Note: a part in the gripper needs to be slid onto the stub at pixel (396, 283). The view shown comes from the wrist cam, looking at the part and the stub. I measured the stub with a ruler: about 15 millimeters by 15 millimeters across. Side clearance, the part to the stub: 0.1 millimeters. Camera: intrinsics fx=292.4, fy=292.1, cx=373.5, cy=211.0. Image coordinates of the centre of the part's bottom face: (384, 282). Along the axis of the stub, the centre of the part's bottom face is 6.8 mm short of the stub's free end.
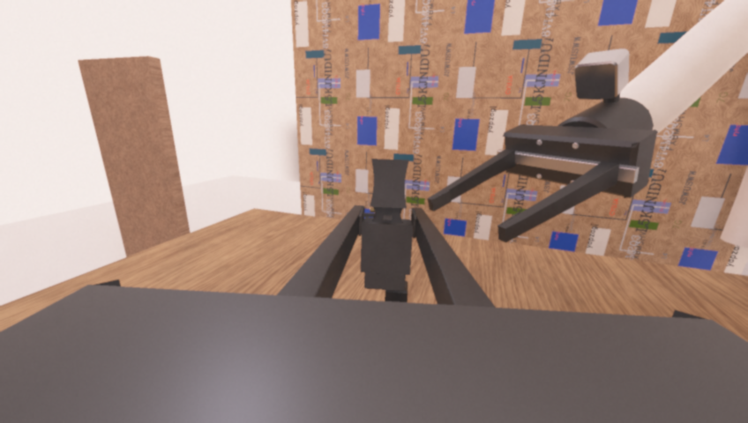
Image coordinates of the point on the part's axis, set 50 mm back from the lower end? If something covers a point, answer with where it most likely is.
(388, 205)
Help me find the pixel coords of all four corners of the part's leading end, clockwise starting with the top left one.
(366, 274), (403, 276), (405, 291), (363, 288)
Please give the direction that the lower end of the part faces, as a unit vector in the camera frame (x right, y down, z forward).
[-0.04, 0.99, 0.13]
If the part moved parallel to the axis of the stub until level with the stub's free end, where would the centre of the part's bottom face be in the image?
(384, 291)
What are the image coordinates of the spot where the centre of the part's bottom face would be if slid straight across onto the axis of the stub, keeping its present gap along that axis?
(397, 275)
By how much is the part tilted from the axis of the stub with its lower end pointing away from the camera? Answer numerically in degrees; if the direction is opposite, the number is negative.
-10
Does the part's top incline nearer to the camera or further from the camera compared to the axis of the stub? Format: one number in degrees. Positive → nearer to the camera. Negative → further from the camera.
-10
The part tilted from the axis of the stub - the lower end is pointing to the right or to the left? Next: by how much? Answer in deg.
0 degrees
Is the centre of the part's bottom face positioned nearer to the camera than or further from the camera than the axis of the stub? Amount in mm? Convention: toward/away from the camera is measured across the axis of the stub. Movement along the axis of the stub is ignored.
nearer, 10.4 mm
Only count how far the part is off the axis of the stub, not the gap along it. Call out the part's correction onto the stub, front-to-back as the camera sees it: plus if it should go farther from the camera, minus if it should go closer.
+10.4 mm
